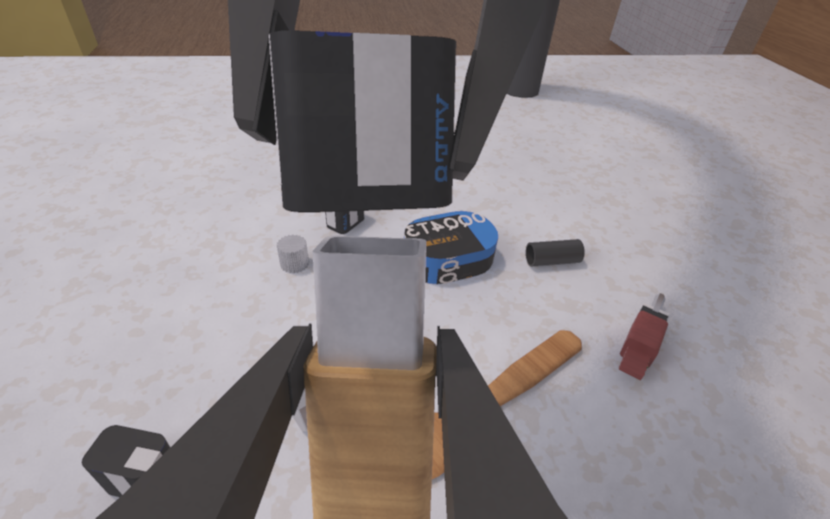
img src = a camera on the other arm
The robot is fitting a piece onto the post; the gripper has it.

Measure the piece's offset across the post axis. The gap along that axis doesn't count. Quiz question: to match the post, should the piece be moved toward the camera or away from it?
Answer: Away from it
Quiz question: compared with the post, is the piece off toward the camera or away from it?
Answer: Toward it
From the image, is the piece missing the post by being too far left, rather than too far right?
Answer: Yes
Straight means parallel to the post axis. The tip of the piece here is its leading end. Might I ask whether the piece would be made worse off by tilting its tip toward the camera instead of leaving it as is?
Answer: Yes
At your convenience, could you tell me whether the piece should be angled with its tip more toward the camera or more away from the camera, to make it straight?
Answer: Away
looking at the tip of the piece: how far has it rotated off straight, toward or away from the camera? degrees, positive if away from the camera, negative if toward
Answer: -2°
